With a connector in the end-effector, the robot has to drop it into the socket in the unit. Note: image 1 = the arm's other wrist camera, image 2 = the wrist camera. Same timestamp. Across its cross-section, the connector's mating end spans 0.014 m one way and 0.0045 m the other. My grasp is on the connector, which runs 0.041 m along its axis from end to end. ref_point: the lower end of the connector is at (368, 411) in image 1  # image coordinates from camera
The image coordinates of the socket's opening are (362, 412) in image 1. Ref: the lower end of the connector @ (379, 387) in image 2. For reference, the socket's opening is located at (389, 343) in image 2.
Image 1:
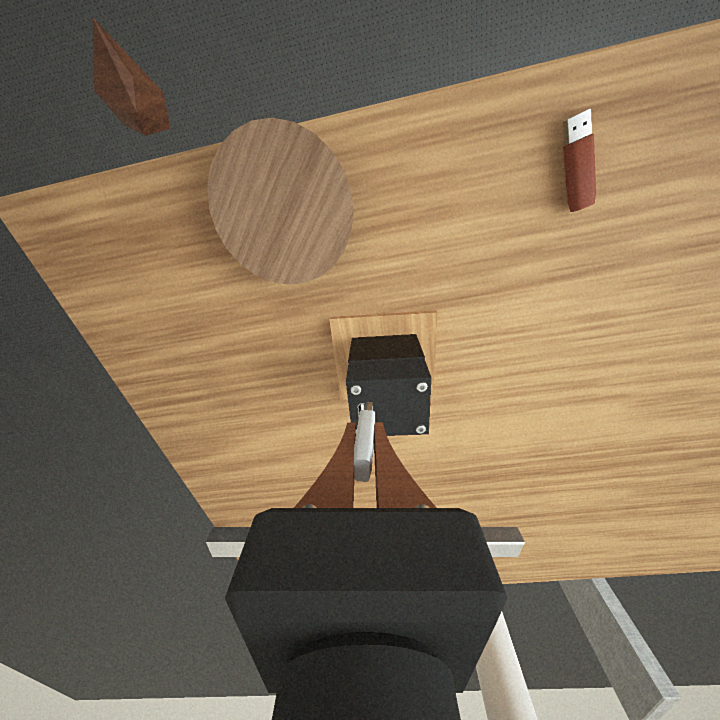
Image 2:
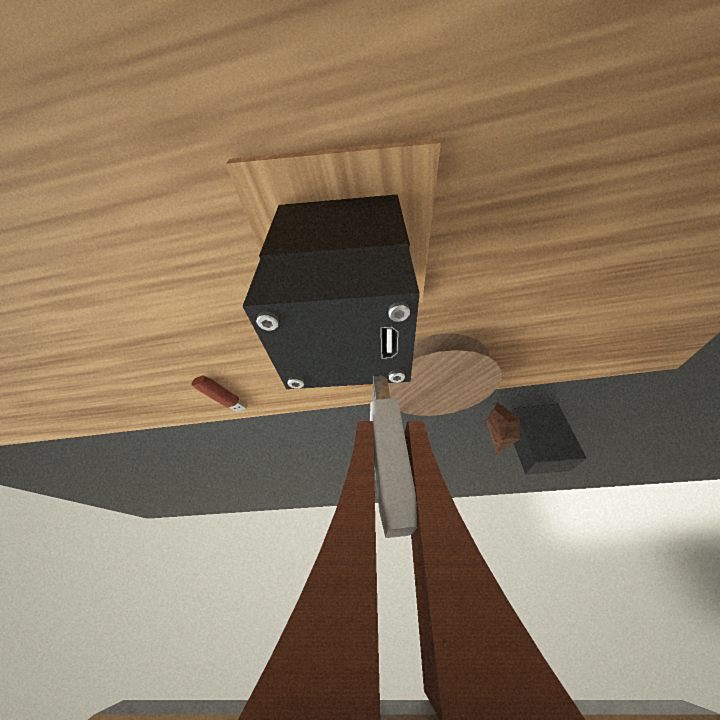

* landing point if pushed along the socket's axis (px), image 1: (368, 400)
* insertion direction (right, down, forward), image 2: [-0.02, -0.78, 0.62]

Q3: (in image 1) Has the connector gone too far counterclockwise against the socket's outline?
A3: No
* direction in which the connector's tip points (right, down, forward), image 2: [-0.08, -0.77, 0.63]
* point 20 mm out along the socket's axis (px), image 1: (361, 435)
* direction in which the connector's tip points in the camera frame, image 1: [0.08, -0.47, 0.88]
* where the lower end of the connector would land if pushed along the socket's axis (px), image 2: (377, 361)

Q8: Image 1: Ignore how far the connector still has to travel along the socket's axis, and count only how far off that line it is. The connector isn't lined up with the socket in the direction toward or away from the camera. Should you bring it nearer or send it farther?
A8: Farther

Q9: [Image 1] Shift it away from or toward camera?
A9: Away

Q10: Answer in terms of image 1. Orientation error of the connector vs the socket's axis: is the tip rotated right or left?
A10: right

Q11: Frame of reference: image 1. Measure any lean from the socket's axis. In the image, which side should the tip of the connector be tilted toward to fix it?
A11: Left

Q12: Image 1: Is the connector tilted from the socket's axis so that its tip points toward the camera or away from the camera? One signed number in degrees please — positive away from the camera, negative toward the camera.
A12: -1
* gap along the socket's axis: 0.011 m
